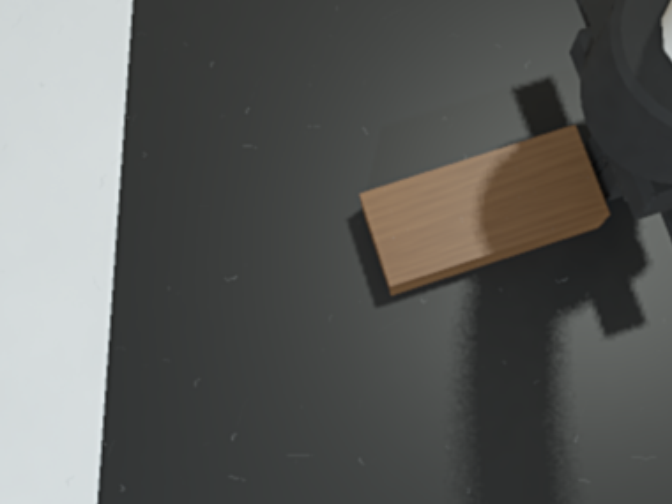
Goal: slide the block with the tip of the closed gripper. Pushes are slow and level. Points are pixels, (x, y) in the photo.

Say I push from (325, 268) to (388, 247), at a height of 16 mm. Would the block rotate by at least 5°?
No
